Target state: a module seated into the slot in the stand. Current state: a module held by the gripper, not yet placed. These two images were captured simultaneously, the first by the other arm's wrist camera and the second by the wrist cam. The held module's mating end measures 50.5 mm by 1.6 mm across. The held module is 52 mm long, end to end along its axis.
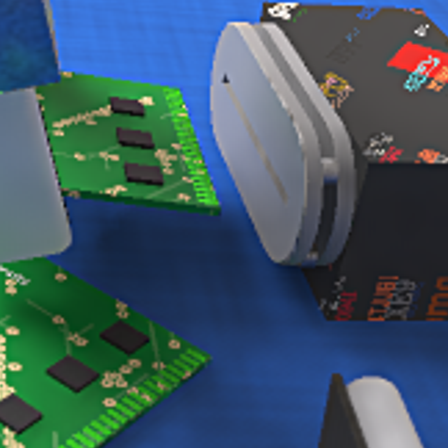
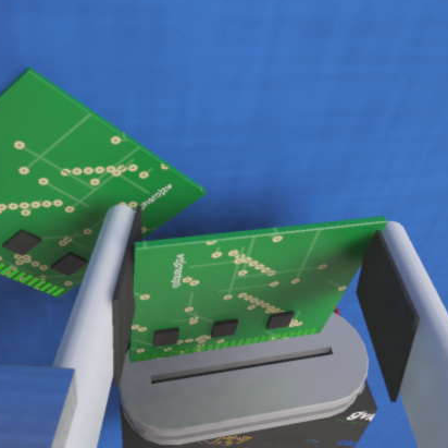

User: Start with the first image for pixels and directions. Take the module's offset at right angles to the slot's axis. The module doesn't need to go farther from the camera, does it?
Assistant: Yes, it does.
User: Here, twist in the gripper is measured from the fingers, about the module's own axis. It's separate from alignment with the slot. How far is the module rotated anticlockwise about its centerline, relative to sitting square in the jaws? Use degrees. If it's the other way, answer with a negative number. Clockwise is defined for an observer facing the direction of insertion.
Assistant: 14
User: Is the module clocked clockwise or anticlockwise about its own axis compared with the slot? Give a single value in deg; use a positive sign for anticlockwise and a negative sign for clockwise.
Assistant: 2
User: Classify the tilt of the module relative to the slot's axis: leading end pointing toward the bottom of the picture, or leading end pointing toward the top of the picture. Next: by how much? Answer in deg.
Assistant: Down, 6°
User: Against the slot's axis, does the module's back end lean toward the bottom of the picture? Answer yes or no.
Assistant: No
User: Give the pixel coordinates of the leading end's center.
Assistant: (197, 146)
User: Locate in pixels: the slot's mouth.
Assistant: (252, 134)
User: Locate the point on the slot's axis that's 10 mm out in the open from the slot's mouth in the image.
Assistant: (204, 132)
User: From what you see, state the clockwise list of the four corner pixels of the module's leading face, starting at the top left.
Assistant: (180, 89), (221, 207), (218, 214), (178, 95)
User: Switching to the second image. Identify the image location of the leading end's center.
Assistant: (228, 344)
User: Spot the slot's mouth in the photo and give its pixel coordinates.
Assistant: (244, 364)
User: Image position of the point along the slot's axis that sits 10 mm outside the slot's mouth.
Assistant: (247, 346)
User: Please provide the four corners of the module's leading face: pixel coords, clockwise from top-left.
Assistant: (131, 356), (315, 328), (317, 333), (132, 362)
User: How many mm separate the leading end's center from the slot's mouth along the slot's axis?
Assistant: 13 mm
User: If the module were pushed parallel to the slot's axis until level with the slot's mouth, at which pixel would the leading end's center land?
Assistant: (224, 367)
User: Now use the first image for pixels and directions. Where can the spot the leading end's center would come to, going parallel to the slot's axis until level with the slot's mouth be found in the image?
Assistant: (259, 147)
